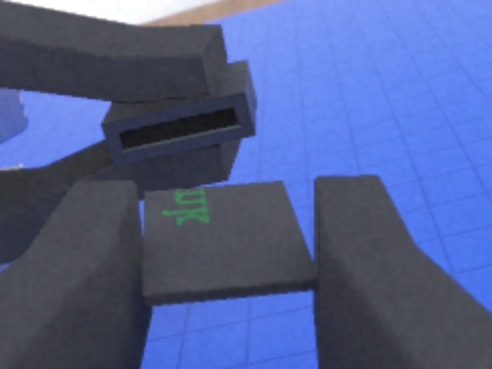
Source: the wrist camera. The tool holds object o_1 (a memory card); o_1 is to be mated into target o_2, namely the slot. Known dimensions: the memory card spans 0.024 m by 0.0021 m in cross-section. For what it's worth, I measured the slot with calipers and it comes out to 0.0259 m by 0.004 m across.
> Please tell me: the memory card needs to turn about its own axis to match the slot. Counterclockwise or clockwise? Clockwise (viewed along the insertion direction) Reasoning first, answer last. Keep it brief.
Across its leading end, its midline runs from [145, 197] to [282, 185]
Matched to the slot, that would run from [147, 208] to [281, 173]
So it's rolled about 11° clockwise
Final answer: counterclockwise
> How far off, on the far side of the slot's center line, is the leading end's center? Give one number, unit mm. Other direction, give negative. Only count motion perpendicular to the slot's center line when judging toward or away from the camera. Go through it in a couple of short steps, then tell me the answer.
Leading end at [214, 190], slot at [177, 129]
Gap along the axis ≈ 32.7 mm
Pushed straight in, it lands at [223, 120]
Its miss has a component of 19.0 px to the near side
Scale that way ≈ 4.3 px/mm
Offset = 19.0 / 4.3 = 4.4 mm
Final answer: -4.4
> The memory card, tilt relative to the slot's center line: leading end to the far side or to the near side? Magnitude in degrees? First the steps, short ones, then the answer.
Leading end at [214, 190]
30 mm back along its center line: [230, 285]
If it were straight, that would be at [200, 292]
The difference has a component of 11.0 px to the near side
At about 5.95 px/mm, that's 11.0 / 5.95 = 1.8 mm
Its back end leans asin(1.8 / 30) = 3° that way, so its leading end points to the far side
Final answer: far side, 3 degrees
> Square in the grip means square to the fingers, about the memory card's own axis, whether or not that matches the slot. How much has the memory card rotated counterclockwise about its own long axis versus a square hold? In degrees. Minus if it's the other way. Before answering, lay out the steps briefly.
Across its leading end, its midline runs from [145, 197] to [282, 185]
Square in the fingers, that would run from [145, 196] to [282, 185]
So it's rolled about 0°
Final answer: 0
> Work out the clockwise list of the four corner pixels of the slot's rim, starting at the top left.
[118, 134], [233, 108], [237, 125], [123, 150]
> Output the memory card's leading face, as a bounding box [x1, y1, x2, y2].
[144, 179, 282, 202]
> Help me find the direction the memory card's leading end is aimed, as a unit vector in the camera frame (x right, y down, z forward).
[-0.14, -0.48, 0.87]
